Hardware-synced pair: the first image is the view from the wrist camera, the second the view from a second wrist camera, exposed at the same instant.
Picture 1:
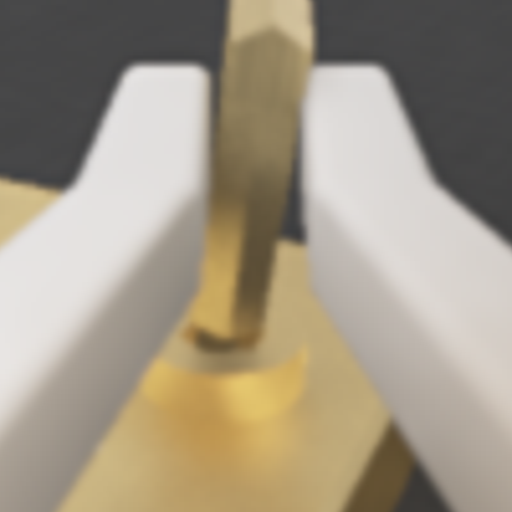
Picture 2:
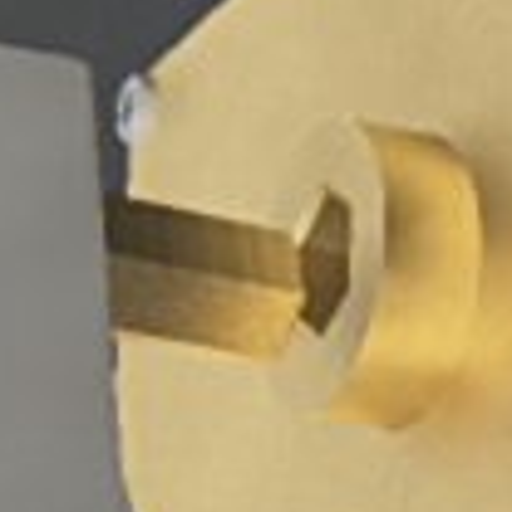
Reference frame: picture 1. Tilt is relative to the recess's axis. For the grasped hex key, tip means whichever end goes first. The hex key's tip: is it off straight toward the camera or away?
Away, by 2°.

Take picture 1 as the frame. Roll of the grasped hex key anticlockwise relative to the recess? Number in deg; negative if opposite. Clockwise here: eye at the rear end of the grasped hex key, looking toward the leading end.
21

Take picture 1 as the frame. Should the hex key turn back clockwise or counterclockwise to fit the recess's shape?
clockwise

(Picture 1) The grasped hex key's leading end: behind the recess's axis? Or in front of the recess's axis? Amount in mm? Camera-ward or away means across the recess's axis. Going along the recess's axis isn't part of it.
In front, 4 mm

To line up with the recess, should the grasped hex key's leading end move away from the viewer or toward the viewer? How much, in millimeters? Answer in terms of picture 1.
Away, 4 mm

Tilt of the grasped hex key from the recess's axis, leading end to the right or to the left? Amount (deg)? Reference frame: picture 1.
Left, 6 degrees

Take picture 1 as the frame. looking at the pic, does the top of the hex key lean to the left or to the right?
right

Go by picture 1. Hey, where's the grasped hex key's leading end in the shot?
(226, 318)

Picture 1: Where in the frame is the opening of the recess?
(222, 328)

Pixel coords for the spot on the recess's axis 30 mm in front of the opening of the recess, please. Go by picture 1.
(229, 91)

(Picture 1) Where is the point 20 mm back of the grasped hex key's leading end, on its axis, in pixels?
(250, 163)

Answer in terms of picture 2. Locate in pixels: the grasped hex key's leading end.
(273, 300)

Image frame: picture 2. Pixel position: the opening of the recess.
(317, 263)

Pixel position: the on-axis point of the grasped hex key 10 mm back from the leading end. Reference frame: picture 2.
(134, 270)

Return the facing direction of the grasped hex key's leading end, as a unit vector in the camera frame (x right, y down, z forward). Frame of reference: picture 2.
[0.93, 0.24, 0.28]

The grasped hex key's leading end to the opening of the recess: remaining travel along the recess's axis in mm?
4 mm

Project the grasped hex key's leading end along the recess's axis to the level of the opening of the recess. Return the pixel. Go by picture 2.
(328, 310)

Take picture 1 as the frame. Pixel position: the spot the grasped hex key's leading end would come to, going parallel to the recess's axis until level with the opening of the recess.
(225, 347)
